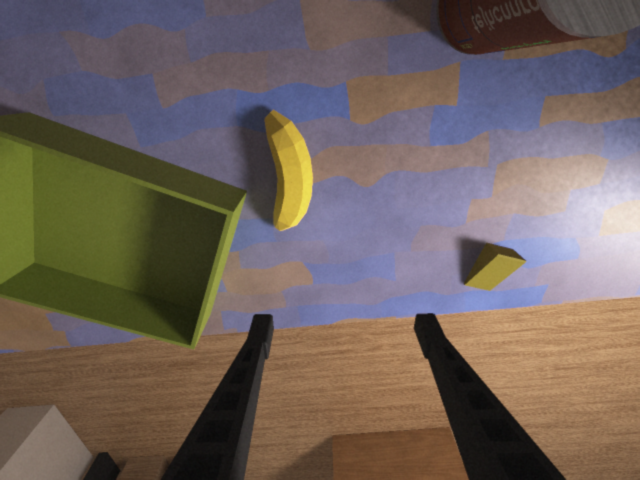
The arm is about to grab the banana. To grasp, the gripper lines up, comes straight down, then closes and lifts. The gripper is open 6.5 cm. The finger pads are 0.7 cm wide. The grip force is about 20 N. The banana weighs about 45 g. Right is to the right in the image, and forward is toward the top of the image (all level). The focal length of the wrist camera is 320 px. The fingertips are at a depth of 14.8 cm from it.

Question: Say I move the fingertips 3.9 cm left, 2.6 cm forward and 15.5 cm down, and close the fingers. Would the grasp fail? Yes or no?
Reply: No

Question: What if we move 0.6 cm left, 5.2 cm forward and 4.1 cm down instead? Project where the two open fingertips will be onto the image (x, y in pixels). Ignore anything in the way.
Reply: (265, 186) and (395, 185)

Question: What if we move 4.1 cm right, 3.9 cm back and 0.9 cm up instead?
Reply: (360, 395) and (492, 394)
